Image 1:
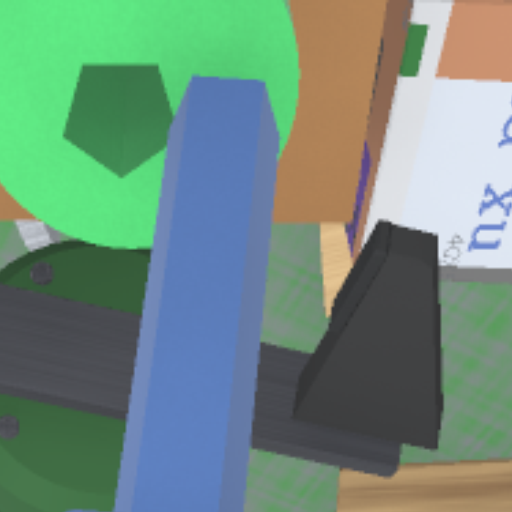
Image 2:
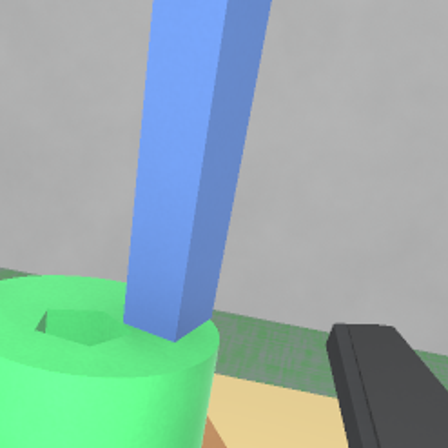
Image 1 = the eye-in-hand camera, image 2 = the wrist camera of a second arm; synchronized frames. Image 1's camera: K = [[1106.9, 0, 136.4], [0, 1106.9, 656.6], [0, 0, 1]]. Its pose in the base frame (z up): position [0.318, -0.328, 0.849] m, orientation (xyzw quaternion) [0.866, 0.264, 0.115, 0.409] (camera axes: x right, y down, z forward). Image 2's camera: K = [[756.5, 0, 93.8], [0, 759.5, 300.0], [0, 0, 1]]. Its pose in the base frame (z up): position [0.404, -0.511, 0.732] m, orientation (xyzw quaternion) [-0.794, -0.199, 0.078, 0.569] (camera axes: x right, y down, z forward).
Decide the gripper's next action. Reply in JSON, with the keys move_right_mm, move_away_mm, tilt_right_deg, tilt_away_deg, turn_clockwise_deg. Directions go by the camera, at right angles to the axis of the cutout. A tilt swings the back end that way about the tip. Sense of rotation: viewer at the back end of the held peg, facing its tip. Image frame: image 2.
{"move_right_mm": -14.6, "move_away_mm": -5.0, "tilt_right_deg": 1, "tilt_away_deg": 20, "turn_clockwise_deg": 0}
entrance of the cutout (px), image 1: (120, 117)
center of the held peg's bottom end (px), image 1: (225, 118)
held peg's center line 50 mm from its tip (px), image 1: (190, 408)
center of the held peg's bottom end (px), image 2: (164, 310)
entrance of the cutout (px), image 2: (81, 325)
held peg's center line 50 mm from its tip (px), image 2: (201, 42)
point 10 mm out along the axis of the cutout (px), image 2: (87, 272)
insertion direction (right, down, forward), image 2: [-0.10, 0.93, 0.34]
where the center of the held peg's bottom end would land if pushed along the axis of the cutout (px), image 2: (162, 325)
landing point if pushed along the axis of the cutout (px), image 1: (224, 109)
